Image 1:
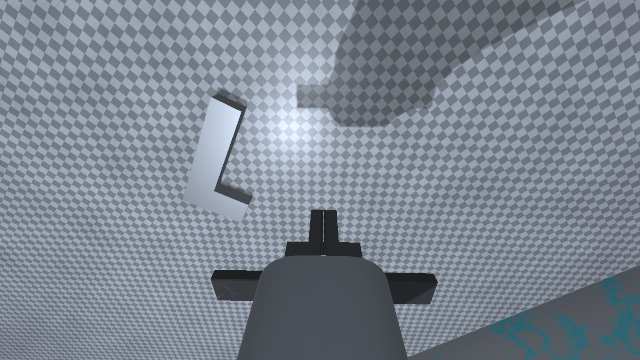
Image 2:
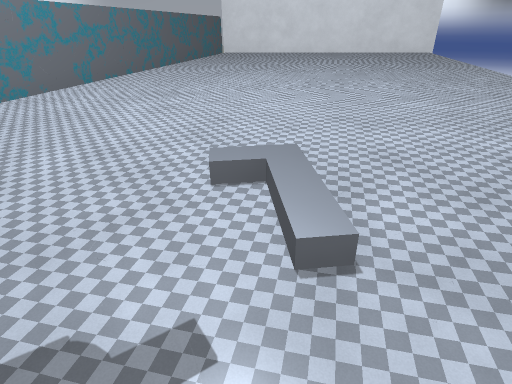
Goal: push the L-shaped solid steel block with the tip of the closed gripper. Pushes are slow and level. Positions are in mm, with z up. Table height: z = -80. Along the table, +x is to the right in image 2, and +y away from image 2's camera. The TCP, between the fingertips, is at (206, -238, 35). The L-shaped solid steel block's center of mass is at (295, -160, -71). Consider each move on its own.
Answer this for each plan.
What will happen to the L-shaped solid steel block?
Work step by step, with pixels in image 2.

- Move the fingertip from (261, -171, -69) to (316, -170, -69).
Center of mass: (279, 182)
Path: (226, 188) to (314, 187)
Looking along the push, its line passes 11 mm right of the center of mass.
Pushing on the right turns it counterclockwise.
Answer: It slides, and turns counterclockwise by about 25° (seen from above).

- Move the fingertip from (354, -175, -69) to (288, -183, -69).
Center of mass: (279, 182)
Path: (376, 189) to (270, 196)
Looking along the push, its line passes 22 mm left of the center of mass.
Pushing on the left turns it clockwise.
Answer: It slides, and turns clockwise by about 30° (seen from above).

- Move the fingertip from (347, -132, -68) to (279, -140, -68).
Center of mass: (279, 182)
Path: (347, 162) to (254, 168)
Looking along the push, its line passes 22 mm right of the center of mass.
Pushing on the right turns it counterclockwise.
Answer: It slides, and turns counterclockwise by about 35° (seen from above).

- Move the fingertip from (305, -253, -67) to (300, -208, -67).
Center of mass: (279, 182)
Path: (320, 274) to (295, 216)
The line of the push goes through the center of mass.
That leaves almost no lever to turn it.
Answer: It slides along with almost no turn.

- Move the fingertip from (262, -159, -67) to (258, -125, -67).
Center of mass: (279, 182)
Path: (229, 177) to (228, 159)
Looking along the push, its line passes 33 mm left of the center of mass.
Pushing on the left turns it clockwise.
Answer: It slides, and turns clockwise by about 15° (seen from above).
